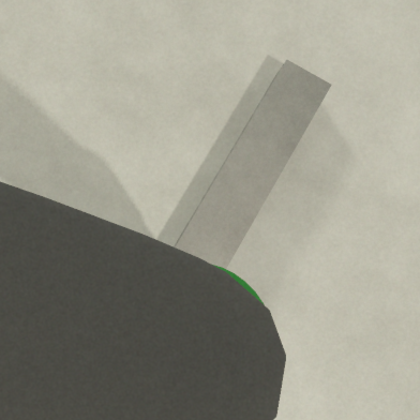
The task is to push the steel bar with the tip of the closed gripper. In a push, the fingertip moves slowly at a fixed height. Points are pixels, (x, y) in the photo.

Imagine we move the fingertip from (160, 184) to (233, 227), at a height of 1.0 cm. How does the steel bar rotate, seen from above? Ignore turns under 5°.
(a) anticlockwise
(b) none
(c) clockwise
a
